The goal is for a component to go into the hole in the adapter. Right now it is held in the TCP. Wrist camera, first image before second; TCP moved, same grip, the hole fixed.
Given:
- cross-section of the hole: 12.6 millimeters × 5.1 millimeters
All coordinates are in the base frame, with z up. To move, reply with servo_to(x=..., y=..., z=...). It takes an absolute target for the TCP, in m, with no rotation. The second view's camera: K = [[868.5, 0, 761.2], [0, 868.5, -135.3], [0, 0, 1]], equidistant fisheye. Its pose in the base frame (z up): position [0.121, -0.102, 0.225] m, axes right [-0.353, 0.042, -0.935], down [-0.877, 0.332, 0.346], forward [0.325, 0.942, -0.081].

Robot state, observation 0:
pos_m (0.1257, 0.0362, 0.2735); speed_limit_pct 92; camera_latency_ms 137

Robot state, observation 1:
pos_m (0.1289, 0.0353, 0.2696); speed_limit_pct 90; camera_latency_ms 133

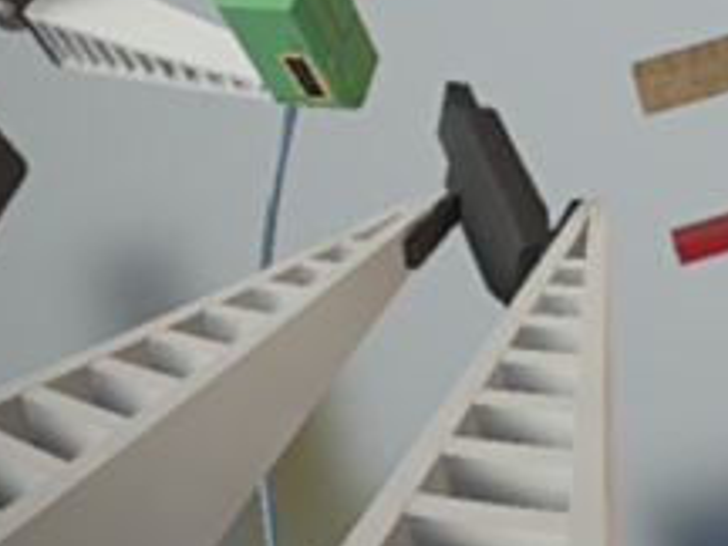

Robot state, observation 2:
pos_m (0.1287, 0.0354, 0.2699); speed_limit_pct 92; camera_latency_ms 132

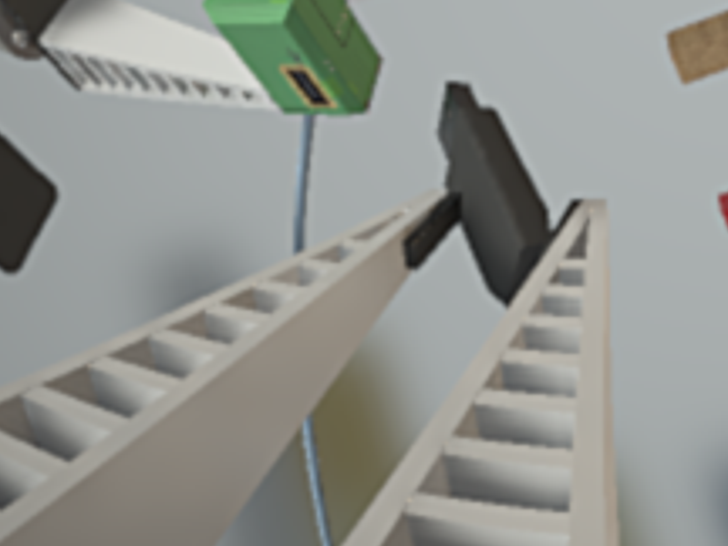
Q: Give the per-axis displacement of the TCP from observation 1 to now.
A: (-0.0002, 0.0001, 0.0003)

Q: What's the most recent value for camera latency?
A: 132 ms

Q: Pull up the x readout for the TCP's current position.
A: 0.1287 m
